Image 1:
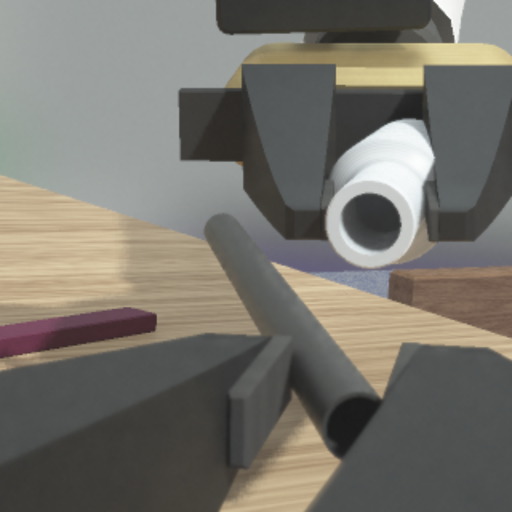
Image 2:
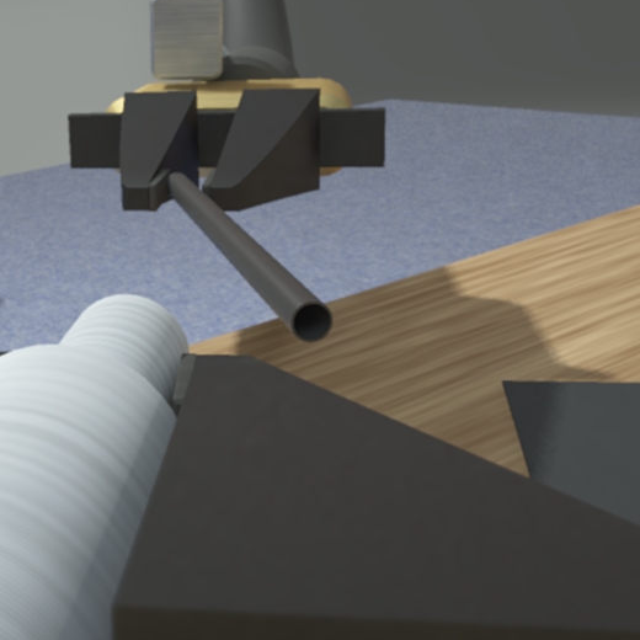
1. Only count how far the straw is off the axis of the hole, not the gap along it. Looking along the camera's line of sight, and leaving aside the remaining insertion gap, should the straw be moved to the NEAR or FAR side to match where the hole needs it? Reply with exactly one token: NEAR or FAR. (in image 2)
FAR
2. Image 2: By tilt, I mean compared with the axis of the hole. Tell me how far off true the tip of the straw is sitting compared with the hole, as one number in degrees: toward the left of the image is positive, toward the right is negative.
-18°
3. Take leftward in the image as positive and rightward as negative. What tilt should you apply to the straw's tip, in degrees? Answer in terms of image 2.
18°
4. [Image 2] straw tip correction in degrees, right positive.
-18
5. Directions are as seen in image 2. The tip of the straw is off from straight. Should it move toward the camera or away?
away
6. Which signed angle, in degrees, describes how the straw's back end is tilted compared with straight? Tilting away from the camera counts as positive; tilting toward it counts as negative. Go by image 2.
+6°
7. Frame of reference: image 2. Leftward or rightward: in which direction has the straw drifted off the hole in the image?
Rightward
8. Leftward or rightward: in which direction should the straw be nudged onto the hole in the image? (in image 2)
Leftward
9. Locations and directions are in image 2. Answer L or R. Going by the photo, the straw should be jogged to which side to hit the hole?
L
